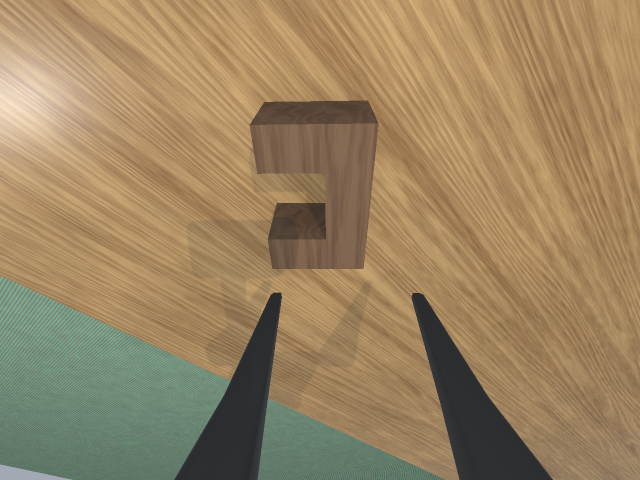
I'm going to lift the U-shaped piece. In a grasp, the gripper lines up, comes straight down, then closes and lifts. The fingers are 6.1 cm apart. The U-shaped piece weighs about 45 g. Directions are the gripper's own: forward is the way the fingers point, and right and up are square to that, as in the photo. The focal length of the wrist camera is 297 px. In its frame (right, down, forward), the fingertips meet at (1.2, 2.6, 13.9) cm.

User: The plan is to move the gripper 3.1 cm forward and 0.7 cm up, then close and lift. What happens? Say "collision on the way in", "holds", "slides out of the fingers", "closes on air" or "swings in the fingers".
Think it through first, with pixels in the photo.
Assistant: Open fingertips: (287, 243) and (400, 243)
Their height above the table: 1.6 cm
Way in: a finger hits the U-shaped piece at (283, 262).
Answer: collision on the way in

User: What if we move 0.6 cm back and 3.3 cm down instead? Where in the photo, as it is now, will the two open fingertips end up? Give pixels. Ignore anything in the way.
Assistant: (286, 346) and (403, 346)
